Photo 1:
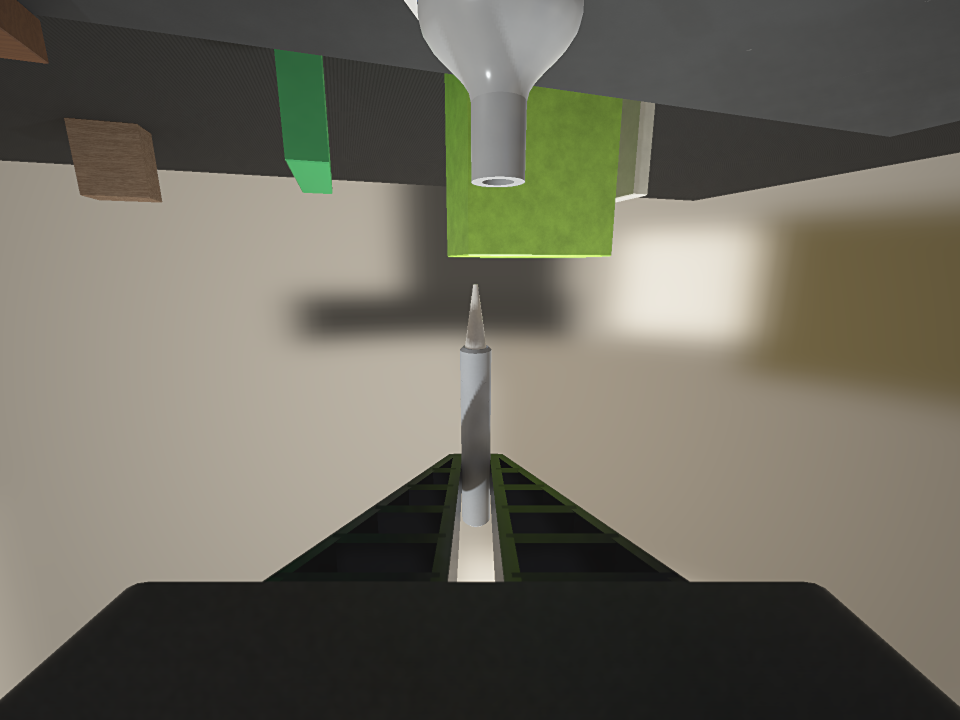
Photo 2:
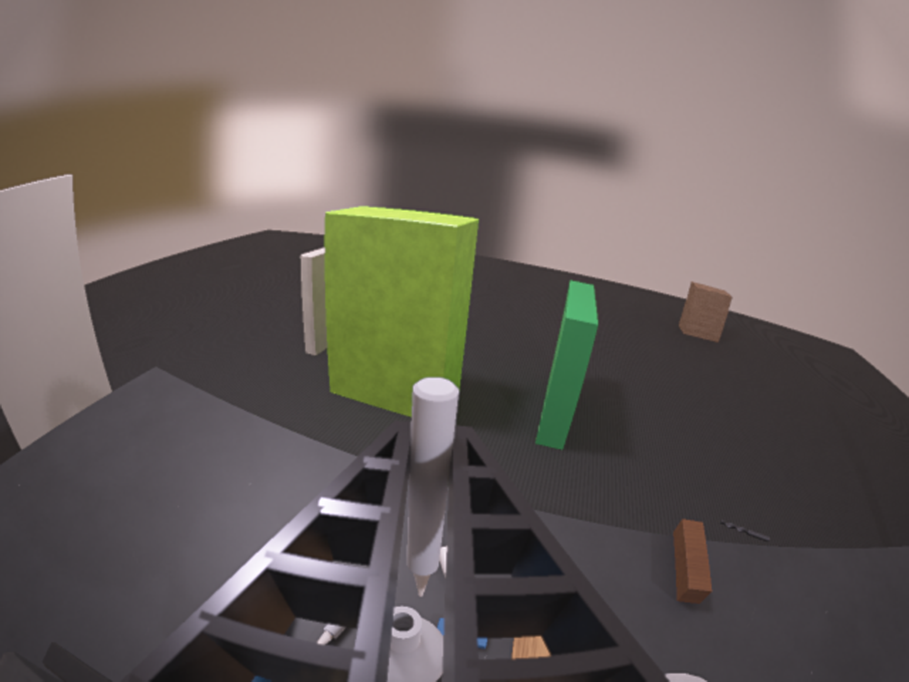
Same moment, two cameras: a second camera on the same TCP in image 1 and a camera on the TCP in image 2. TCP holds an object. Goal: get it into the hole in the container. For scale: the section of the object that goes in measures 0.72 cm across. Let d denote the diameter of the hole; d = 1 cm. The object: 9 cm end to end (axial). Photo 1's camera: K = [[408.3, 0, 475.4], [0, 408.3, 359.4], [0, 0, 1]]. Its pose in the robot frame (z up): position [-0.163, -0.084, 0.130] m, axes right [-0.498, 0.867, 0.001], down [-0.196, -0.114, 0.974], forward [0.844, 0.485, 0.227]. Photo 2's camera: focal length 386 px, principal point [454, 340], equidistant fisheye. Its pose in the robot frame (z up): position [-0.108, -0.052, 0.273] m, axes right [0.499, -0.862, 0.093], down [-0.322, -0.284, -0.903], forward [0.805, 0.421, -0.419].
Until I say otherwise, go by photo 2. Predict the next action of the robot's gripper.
Swing the object's tail end 4 degrees closer to the camera, pivoting on its tip. Move the object 0.69 cm left and 0.11 cm farther from the camera. Then push it straight in.
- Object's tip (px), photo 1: [475, 284]
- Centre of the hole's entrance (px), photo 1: [498, 182]
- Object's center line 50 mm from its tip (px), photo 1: [475, 425]
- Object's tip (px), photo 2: [420, 594]
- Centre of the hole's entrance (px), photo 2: [402, 622]
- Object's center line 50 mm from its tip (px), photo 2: [426, 507]
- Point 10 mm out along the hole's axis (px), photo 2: [402, 613]
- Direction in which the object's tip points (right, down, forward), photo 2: [-0.09, 0.93, 0.36]
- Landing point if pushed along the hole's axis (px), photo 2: [418, 624]
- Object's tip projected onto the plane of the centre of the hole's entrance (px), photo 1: [475, 181]
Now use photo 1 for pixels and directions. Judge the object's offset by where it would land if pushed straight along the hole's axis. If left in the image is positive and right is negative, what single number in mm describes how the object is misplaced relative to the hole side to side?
+6.9 mm
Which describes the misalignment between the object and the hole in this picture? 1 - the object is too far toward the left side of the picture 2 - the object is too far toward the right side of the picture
1
